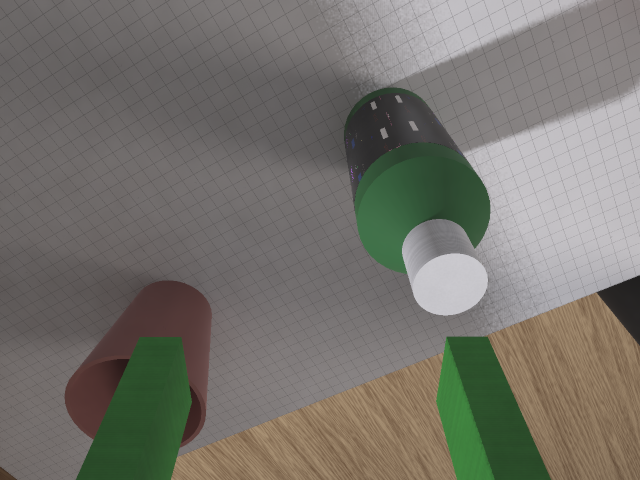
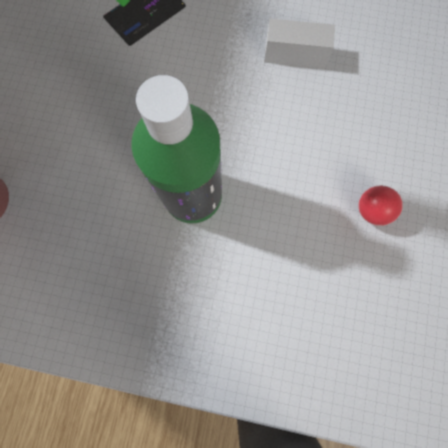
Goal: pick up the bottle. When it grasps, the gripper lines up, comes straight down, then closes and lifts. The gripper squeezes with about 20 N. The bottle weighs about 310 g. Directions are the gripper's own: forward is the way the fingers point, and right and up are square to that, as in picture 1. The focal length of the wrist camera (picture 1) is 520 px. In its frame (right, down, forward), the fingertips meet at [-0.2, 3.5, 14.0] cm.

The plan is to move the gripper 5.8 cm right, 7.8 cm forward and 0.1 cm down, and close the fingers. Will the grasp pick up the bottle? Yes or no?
Yes

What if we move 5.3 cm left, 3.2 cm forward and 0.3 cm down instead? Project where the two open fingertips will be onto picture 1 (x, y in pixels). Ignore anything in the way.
[46, 305] and [256, 305]

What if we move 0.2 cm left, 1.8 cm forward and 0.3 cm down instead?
[193, 334] and [419, 334]
